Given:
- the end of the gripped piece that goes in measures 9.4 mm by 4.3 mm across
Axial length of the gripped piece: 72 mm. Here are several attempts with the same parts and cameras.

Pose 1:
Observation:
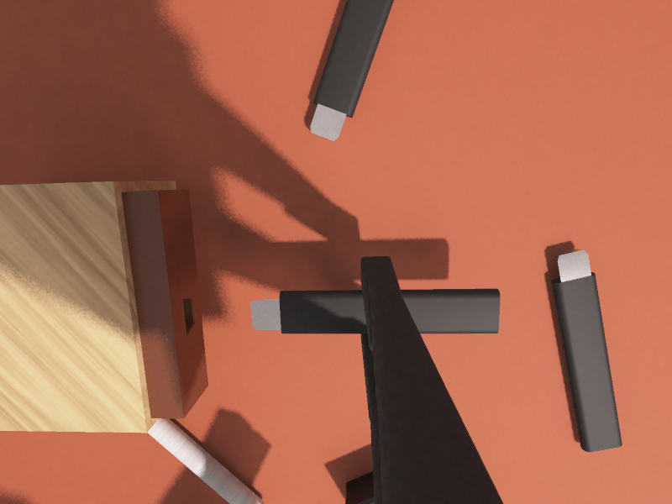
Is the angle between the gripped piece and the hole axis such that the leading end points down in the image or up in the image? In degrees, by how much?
0°
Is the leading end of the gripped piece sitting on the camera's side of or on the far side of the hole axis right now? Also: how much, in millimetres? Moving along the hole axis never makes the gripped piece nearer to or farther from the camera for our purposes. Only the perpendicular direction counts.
Far side, 0.5 mm
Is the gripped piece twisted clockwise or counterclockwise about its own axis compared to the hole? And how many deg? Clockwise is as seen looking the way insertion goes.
0°

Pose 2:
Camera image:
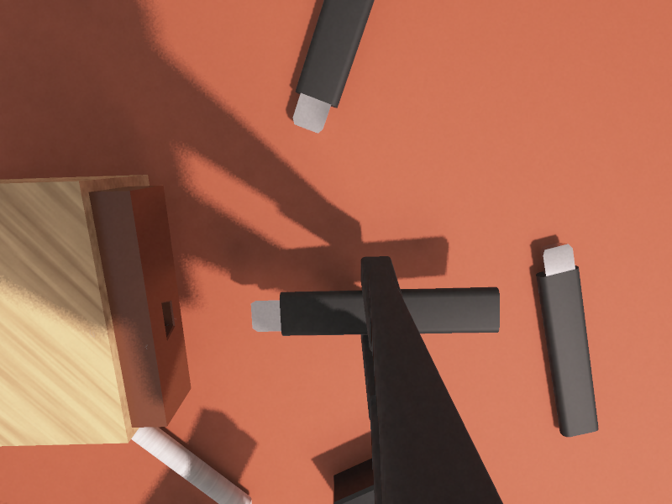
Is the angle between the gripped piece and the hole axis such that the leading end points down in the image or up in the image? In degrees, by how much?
0°
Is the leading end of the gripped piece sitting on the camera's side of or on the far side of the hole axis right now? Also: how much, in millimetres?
Far side, 5.4 mm
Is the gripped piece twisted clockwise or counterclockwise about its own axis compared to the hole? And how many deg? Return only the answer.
Clockwise, 8°

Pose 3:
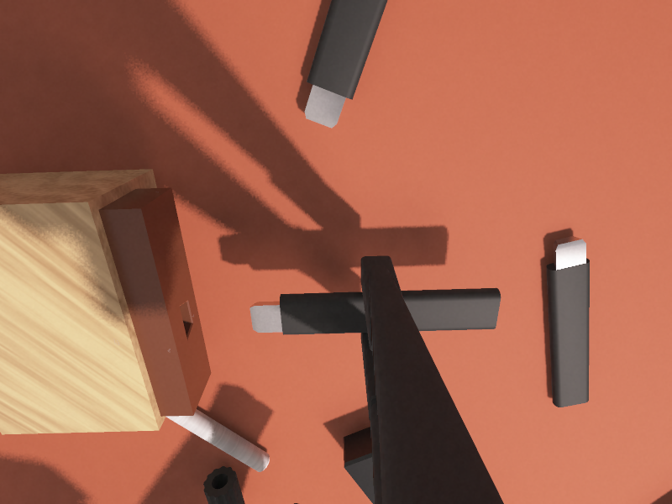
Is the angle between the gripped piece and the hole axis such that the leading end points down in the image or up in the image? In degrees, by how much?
0°
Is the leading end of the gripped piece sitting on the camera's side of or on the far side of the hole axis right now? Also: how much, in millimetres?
0.0 mm
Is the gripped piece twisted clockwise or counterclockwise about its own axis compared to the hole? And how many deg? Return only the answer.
0°

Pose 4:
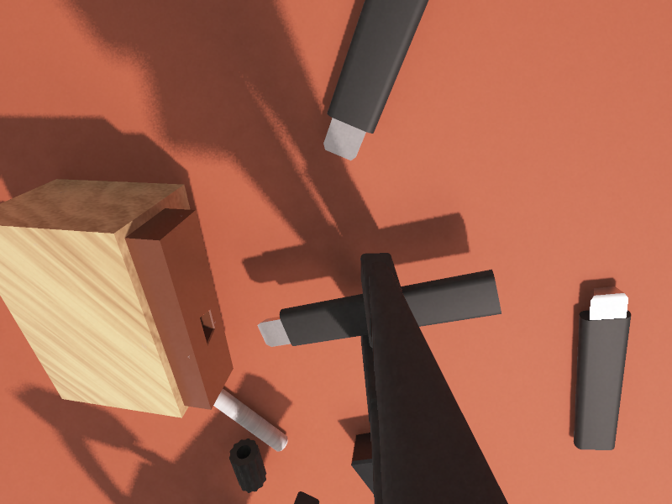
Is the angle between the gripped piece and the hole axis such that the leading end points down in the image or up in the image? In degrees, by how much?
Down, 14°
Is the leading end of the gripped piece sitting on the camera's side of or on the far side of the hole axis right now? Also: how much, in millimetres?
Far side, 3.8 mm
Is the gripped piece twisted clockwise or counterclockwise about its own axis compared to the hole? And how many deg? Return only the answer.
Clockwise, 6°

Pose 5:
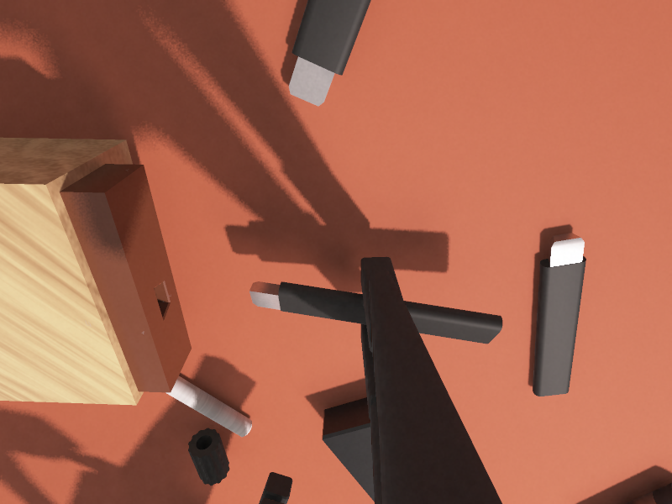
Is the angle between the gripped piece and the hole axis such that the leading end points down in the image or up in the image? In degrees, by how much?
Up, 7°
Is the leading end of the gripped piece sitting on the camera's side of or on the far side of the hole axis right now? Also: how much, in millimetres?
Far side, 4.3 mm
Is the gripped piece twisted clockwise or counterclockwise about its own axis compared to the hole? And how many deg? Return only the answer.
Counterclockwise, 23°

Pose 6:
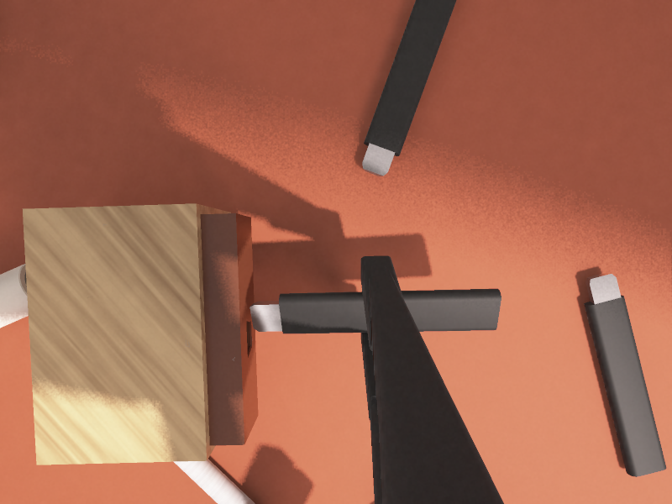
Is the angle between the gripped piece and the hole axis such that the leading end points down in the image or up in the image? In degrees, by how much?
0°
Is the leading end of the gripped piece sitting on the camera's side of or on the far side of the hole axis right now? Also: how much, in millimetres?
Camera's side, 4.5 mm
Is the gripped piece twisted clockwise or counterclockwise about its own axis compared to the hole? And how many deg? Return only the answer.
Counterclockwise, 23°
